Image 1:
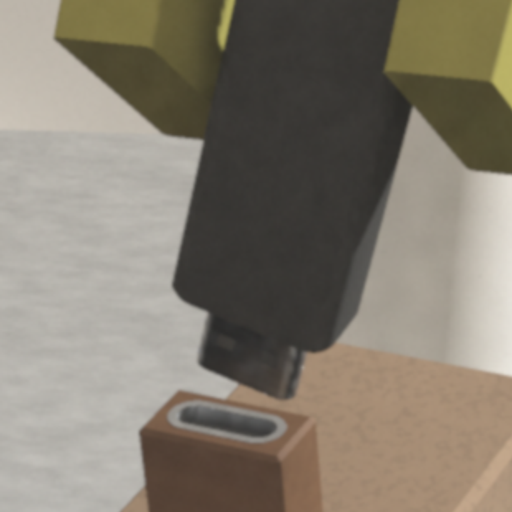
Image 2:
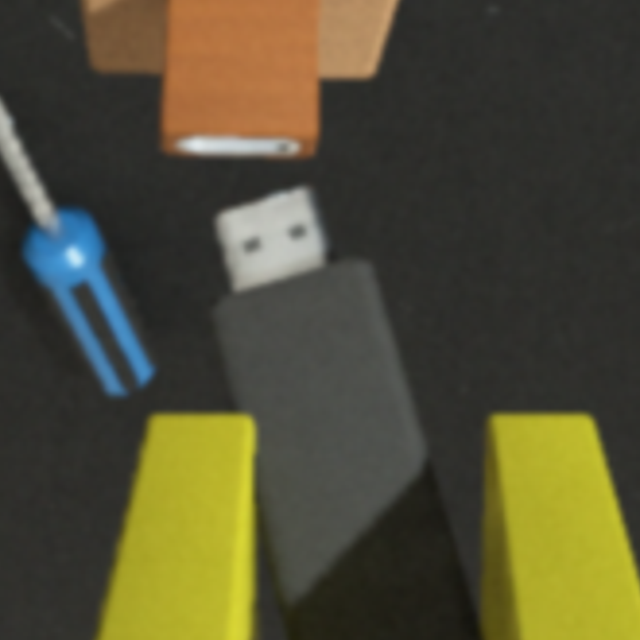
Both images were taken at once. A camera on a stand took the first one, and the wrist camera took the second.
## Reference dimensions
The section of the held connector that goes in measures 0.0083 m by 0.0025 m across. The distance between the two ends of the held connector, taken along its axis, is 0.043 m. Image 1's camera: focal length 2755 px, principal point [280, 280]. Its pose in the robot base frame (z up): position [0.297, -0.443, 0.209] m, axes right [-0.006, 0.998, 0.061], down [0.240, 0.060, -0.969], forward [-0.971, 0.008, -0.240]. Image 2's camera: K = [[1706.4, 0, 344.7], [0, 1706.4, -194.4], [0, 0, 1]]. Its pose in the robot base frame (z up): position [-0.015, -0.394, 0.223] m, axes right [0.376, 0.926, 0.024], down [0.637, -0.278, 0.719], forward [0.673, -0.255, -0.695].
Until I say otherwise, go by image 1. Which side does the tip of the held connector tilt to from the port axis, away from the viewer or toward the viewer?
Away
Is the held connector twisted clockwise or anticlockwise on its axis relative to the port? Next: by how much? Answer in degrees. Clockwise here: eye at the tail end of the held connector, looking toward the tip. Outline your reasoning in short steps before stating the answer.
Across its tip, its midline runs from [197, 358] to [294, 398]
Matched to the port, that would run from [199, 356] to [292, 400]
So it's rolled about 5° anticlockwise
Answer: Anticlockwise, 5 degrees
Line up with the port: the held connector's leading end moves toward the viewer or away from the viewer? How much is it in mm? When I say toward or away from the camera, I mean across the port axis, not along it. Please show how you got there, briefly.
Image 1: tip at [245, 378], port at [226, 421]
Image 2: tip at [264, 202], port at [238, 145]
Let g be the gap along the axis, d the offset away from image 1's camera, and s the offset to the right in image 1
s ≈ 1.8 mm
In image 1 it looks 3.2 mm out along the axis: 0.85 g + 0.53 d = 3.2
In image 2 it looks 4.4 mm out along the axis: 0.96 g - 0.23 d - 0.13 s = 4.4
Solving: g = 4.5 mm, d = -1.2 mm
Answer: Away, 1.2 mm
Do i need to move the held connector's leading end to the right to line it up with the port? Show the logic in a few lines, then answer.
Tip at [245, 378], port at [226, 421]
Gap along the axis ≈ 4.5 mm
Pushed straight in, it lands at [250, 428]
Its miss has a component of 23.3 px to the right
Scale that way ≈ 12.93 px/mm
Offset = 23.3 / 12.93 = 1.8 mm
Answer: No
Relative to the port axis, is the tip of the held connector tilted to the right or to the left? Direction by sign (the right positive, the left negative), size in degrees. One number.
-16
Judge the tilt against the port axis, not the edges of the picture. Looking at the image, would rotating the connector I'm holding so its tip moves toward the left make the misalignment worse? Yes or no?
Yes
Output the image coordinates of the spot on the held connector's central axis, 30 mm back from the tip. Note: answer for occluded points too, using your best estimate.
[328, 39]
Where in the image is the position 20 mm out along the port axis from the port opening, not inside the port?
[203, 193]
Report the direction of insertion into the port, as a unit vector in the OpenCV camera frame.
[0.08, 0.87, 0.49]
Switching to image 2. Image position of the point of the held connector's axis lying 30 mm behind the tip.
[374, 601]
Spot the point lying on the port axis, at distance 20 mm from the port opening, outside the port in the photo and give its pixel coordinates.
[230, 406]
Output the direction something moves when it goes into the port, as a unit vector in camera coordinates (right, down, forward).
[0.00, -0.89, 0.45]
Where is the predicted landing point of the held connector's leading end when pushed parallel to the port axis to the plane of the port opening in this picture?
[265, 146]
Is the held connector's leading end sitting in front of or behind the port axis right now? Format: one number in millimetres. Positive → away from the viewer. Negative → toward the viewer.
0.2
